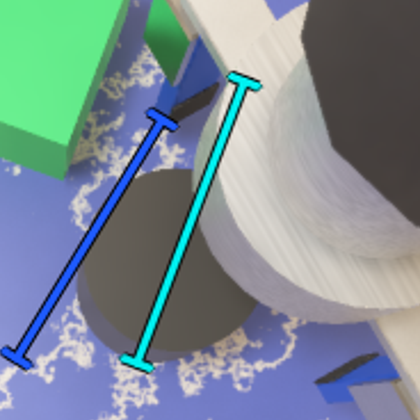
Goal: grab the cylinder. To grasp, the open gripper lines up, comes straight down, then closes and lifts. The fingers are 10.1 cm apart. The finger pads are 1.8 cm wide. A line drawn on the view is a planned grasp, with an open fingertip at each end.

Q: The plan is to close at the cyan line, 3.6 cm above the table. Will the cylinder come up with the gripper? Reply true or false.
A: true
